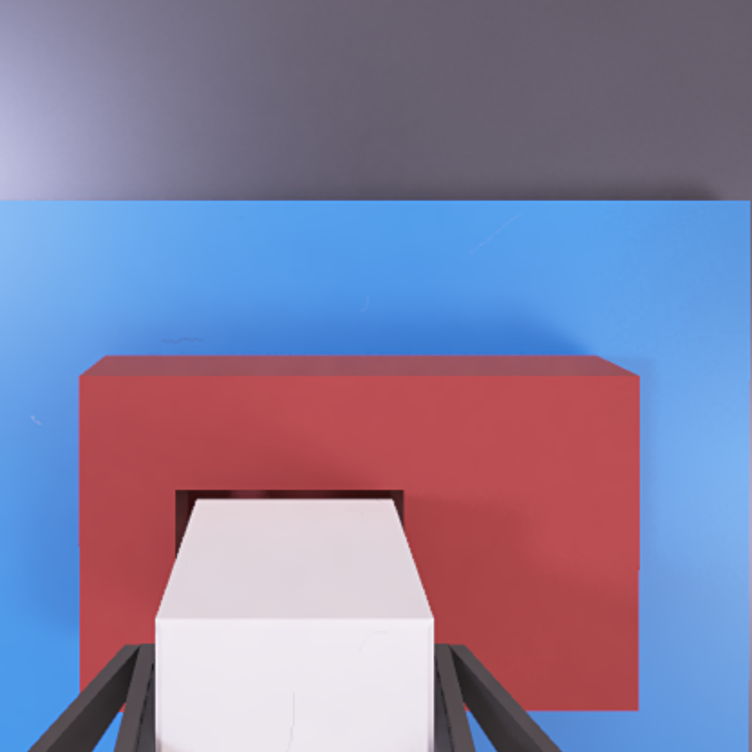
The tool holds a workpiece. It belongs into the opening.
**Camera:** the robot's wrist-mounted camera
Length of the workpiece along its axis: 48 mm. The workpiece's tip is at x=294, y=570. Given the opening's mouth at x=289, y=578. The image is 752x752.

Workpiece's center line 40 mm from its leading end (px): x=294, y=690
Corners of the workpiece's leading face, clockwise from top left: x=201, y=503, x=387, y=503, x=387, y=637, x=201, y=637
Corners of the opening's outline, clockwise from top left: x=175, y=489, x=403, y=489, x=403, y=665, x=175, y=666
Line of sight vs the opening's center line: 17°
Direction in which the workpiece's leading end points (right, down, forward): [0.00, 0.00, 1.00]
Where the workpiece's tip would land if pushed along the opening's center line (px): x=294, y=564
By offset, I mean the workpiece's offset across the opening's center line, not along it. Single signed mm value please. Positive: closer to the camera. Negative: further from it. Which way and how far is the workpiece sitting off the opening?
2
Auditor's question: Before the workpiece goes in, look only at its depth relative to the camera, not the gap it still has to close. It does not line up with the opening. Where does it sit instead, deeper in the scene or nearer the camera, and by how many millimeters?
Nearer the camera, 2 mm
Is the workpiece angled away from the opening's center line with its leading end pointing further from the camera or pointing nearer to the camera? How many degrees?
0°
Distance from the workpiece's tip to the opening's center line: 2 mm
